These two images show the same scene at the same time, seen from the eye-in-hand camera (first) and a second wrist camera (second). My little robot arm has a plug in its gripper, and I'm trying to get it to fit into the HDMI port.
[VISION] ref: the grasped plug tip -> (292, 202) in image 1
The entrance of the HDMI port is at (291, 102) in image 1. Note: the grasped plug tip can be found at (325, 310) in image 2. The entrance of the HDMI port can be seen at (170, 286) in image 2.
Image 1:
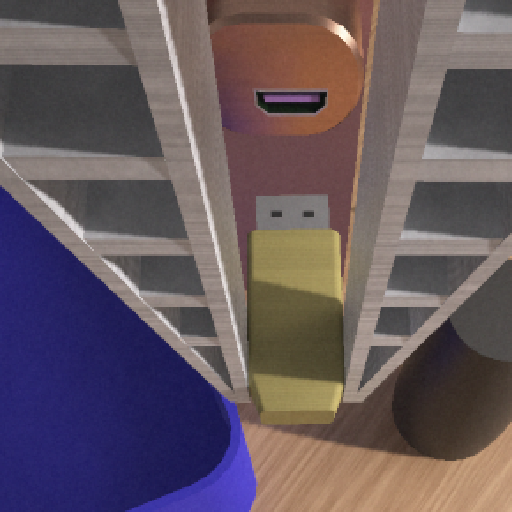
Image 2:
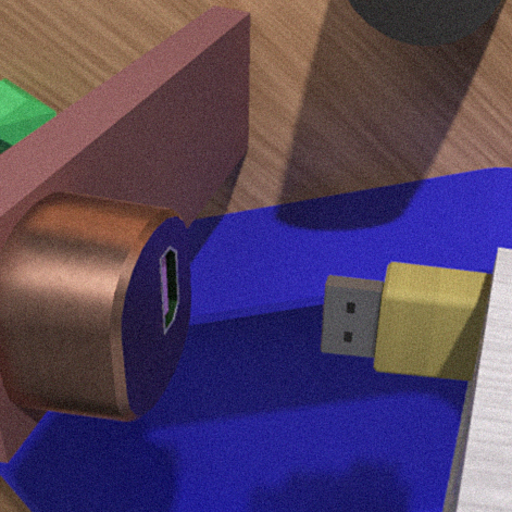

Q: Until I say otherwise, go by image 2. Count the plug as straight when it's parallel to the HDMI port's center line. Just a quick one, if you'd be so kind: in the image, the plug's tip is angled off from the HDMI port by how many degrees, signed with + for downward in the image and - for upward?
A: +3°
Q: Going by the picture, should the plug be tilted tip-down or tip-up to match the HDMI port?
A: tip-up
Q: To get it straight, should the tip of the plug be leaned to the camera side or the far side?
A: Lean it 2° to the far side.
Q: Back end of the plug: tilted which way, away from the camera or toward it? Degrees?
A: Away from the camera, 2°
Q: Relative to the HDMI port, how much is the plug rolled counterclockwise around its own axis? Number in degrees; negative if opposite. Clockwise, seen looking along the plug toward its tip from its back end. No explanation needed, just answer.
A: 0
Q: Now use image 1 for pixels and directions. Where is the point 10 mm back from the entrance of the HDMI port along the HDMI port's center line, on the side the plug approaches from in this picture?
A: (291, 141)
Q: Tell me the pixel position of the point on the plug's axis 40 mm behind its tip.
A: (296, 394)
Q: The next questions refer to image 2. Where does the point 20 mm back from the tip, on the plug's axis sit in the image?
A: (447, 323)
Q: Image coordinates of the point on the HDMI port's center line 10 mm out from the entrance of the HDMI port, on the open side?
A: (234, 296)
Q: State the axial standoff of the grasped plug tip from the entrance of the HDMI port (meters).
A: 0.0245 m
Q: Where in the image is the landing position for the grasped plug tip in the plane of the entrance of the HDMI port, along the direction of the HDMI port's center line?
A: (170, 286)
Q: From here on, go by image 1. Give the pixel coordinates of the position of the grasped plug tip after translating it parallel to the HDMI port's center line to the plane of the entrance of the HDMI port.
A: (291, 103)
